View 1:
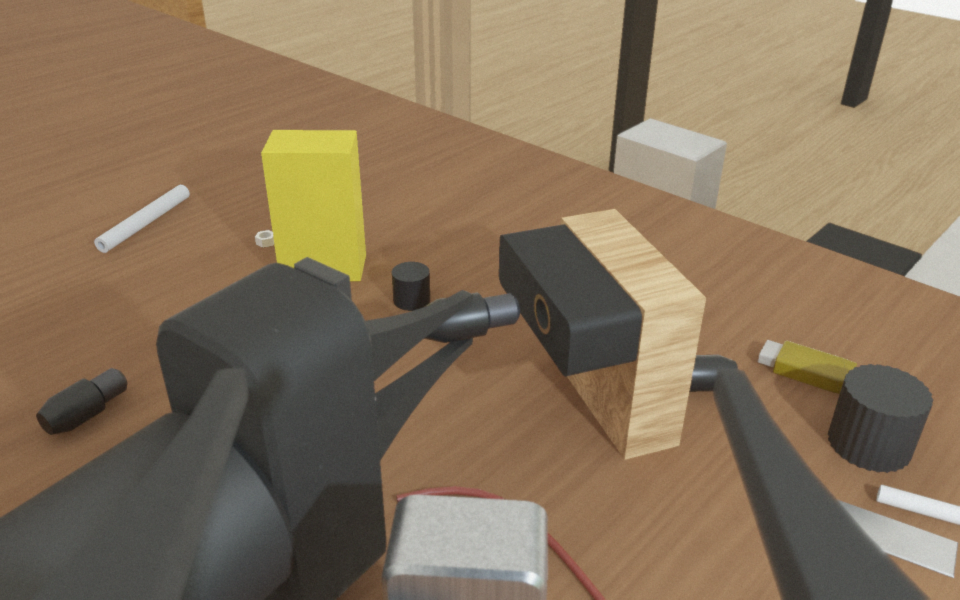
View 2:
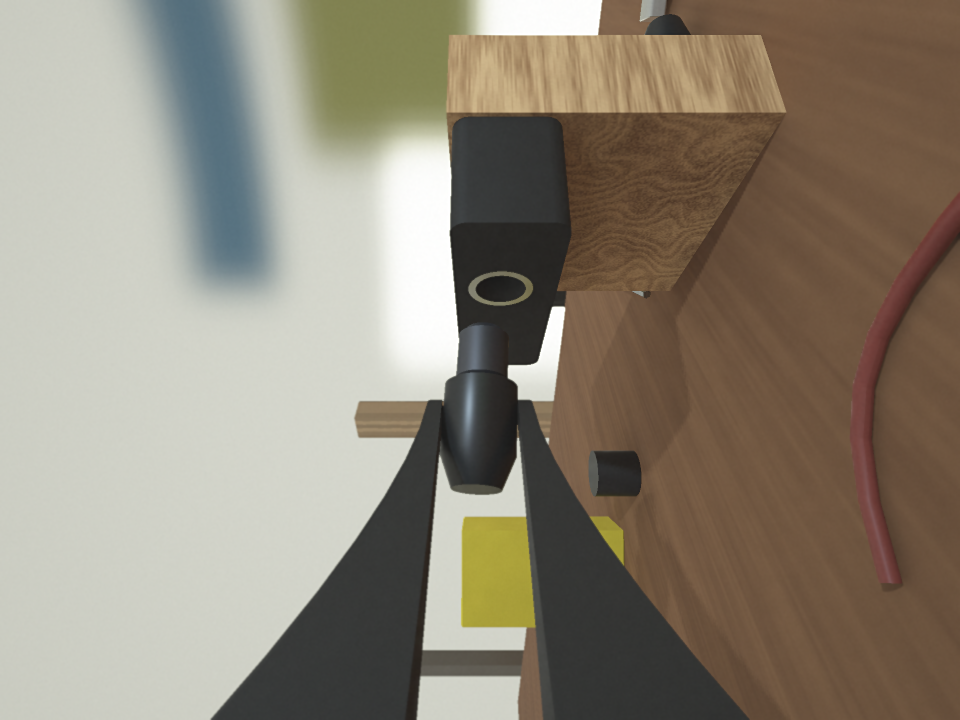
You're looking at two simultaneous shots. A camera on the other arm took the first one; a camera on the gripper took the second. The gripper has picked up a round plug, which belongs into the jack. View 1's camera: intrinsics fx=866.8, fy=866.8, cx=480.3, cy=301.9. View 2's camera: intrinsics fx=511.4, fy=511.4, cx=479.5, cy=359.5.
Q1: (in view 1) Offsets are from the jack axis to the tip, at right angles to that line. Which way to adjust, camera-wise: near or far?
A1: Far.
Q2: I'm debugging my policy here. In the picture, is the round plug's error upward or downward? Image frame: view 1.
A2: Upward
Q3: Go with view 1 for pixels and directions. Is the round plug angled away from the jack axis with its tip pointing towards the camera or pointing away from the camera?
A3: away
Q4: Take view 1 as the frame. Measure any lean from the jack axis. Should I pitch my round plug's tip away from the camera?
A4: No.
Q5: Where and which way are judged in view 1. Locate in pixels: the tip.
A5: x=515, y=308
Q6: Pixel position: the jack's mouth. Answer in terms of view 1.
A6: x=542, y=314
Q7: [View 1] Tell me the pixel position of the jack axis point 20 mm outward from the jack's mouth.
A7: x=491, y=324
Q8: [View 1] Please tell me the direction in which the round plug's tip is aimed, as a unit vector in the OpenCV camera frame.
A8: [0.93, -0.16, 0.33]
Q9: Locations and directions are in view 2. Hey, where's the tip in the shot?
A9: x=484, y=330
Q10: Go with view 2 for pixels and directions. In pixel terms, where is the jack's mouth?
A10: x=500, y=289
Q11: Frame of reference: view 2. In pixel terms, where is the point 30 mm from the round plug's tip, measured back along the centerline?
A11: x=477, y=459
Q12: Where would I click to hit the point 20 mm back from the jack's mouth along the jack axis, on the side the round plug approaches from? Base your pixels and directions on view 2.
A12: x=502, y=368
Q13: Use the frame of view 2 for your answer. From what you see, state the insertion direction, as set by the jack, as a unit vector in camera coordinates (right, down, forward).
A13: [0.00, -0.92, 0.40]
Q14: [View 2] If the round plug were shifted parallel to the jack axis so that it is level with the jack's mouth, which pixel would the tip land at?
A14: x=484, y=292
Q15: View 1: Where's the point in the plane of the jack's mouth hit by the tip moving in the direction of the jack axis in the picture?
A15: x=540, y=303
